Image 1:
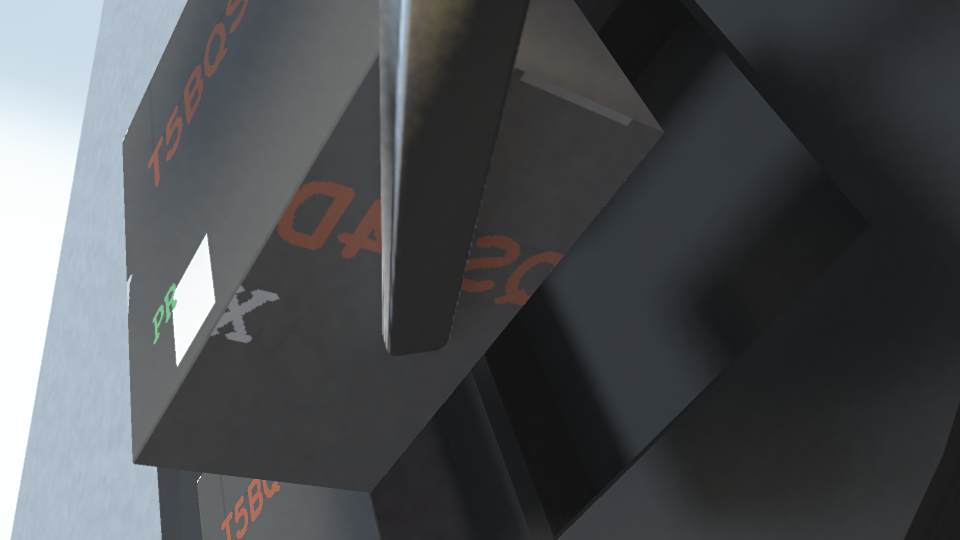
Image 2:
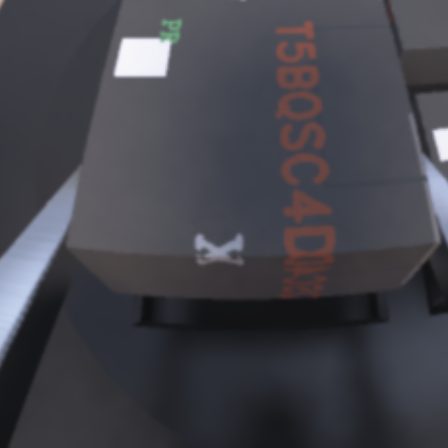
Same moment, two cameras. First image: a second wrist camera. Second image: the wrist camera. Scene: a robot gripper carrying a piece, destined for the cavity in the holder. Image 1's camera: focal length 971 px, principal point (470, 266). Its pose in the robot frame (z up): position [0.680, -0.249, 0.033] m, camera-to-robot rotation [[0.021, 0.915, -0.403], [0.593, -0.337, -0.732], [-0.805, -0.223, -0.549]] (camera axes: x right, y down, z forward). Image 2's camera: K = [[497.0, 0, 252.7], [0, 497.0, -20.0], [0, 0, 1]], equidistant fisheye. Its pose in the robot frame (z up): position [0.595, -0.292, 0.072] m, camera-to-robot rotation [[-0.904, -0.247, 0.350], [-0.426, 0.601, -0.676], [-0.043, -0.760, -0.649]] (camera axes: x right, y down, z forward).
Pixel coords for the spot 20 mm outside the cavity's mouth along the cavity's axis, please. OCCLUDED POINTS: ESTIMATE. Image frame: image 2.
(255, 185)

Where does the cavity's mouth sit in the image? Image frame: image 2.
(258, 217)

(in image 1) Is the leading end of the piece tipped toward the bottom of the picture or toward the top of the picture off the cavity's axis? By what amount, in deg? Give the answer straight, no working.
down, 0.3°

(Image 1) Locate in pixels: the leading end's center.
(435, 173)

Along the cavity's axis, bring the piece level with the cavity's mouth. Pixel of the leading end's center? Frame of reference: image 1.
(596, 227)

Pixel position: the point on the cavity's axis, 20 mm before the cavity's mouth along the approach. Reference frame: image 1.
(478, 197)

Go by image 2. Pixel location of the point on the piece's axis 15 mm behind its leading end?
(253, 141)

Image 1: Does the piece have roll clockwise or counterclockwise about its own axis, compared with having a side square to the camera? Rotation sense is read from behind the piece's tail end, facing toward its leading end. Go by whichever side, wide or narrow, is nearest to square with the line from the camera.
clockwise

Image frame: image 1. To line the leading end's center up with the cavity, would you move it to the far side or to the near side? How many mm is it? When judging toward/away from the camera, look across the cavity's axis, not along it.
far side, 0.2 mm

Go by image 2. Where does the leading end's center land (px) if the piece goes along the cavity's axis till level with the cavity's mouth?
(259, 221)

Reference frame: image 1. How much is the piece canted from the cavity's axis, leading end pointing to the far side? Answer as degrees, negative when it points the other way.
-0.5

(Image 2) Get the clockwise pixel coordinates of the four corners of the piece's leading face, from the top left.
(146, 78), (364, 73), (399, 289), (114, 292)

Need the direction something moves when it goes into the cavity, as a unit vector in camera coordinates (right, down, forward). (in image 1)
[0.81, 0.22, 0.55]

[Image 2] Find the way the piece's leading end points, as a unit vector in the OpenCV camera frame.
[0.03, 0.76, 0.65]

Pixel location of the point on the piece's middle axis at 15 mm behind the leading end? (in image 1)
(328, 136)

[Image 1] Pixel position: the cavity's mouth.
(592, 234)

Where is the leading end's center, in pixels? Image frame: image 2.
(255, 175)

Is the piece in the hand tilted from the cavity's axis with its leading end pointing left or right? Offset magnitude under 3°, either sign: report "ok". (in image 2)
ok

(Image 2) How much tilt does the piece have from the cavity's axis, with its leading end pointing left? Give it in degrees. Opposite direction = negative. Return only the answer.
0.6
